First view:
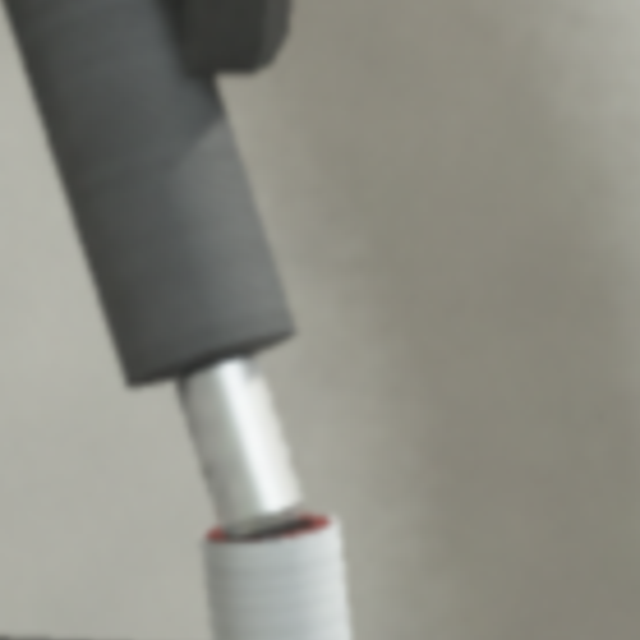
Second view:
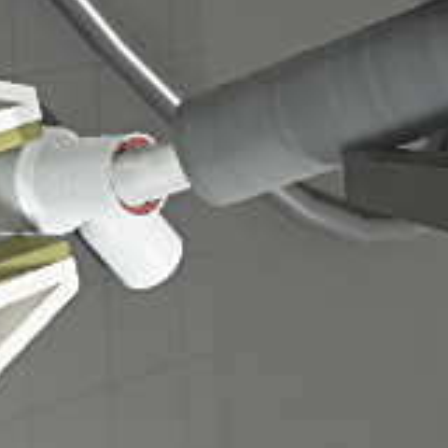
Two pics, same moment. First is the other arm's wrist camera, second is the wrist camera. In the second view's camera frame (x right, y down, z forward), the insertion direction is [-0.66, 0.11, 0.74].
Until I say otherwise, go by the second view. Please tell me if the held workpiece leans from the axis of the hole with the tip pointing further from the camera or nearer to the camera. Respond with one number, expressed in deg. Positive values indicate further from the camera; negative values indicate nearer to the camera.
-10.0
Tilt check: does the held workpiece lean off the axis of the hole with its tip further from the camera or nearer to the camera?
nearer
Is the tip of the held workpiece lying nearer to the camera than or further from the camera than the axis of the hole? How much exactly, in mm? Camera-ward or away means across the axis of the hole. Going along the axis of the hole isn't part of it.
nearer, 3 mm
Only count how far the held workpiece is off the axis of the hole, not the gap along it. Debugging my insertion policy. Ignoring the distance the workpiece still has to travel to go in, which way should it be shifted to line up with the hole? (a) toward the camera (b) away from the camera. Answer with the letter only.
b
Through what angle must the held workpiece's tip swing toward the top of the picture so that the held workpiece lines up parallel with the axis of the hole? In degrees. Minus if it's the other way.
+14.1
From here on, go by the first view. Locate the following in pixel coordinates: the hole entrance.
(268, 528)
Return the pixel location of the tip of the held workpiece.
(265, 528)
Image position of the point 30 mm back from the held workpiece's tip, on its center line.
(117, 67)
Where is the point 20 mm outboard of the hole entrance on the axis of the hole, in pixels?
(233, 213)
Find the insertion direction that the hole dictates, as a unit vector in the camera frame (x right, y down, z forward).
[0.10, 0.96, 0.27]
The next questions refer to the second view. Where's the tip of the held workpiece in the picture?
(121, 182)
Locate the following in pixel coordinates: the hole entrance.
(139, 176)
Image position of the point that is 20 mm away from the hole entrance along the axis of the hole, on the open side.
(286, 168)
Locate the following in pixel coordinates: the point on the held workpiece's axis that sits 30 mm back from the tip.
(372, 90)
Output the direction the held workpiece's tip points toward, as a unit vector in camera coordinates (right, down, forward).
[-0.75, 0.34, 0.57]
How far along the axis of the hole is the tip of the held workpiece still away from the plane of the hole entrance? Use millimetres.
1 mm
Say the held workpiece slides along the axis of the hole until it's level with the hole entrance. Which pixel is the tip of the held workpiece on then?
(116, 182)
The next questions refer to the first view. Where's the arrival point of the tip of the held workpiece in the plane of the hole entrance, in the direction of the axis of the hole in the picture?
(267, 539)
